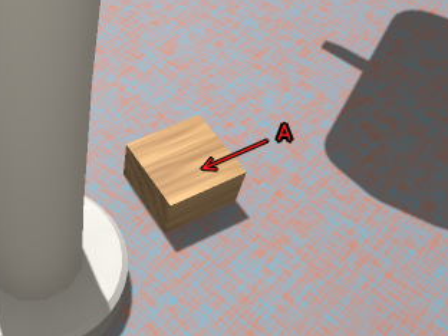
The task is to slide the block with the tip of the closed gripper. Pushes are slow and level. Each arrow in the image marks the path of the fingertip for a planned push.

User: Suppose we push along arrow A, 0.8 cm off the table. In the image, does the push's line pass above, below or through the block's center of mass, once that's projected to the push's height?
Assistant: Through it

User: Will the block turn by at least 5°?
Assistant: No
